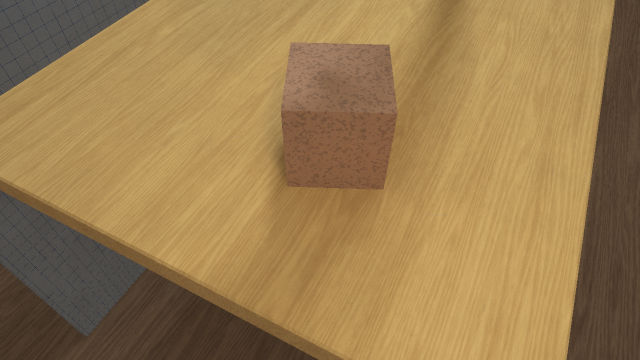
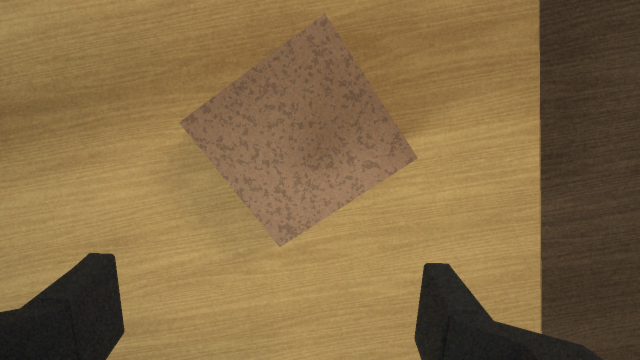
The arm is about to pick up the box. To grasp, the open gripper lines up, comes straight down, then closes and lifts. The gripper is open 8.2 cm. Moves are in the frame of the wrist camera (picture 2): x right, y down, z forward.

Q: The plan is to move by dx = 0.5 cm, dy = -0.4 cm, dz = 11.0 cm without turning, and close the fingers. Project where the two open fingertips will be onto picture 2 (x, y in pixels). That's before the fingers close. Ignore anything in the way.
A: (229, 229) and (378, 234)

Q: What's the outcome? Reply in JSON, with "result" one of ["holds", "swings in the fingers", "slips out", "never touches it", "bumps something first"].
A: {"result": "slips out"}
